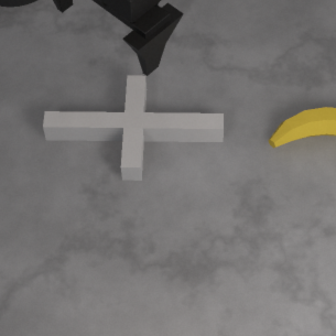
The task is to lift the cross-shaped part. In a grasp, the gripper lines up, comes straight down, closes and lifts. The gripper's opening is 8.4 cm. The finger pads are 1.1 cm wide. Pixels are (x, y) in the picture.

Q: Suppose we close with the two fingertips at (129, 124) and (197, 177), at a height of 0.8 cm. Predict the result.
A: A finger hits the cross-shaped part on the way in.
